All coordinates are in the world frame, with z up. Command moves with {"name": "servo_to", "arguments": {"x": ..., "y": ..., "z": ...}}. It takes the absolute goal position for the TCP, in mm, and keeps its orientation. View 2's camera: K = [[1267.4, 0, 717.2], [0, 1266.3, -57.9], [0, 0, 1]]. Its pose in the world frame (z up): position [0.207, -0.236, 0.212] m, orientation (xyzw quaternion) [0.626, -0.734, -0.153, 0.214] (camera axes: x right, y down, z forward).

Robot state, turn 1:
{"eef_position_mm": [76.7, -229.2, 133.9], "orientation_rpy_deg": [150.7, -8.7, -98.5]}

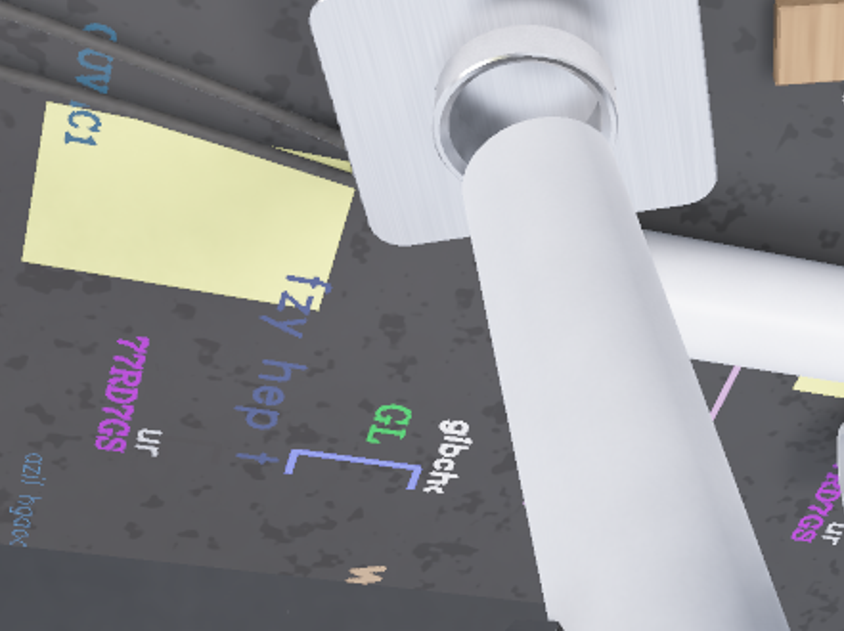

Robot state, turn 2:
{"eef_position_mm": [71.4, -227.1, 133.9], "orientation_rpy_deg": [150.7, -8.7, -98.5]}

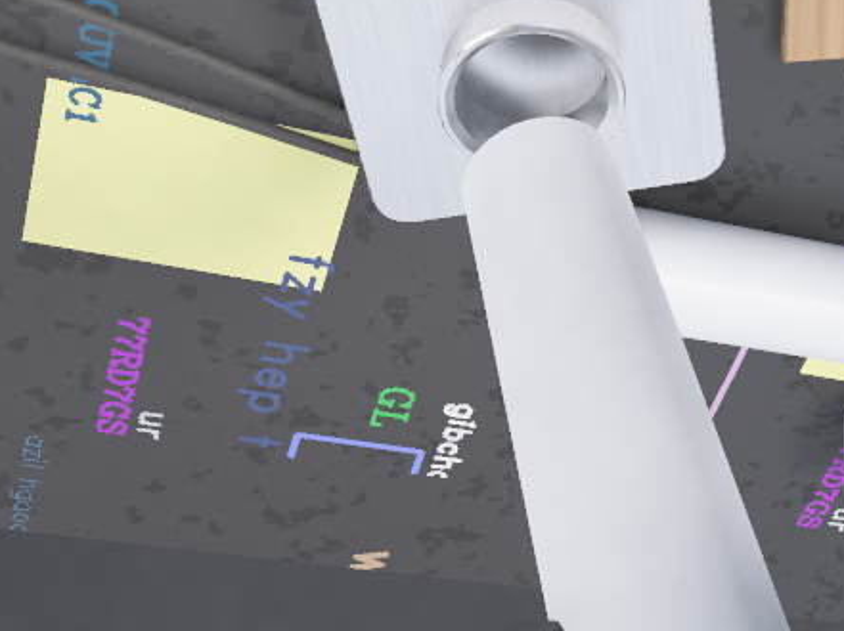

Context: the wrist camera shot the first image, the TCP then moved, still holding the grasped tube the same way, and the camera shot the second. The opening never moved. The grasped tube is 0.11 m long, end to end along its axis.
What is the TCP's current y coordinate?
-227.1 mm
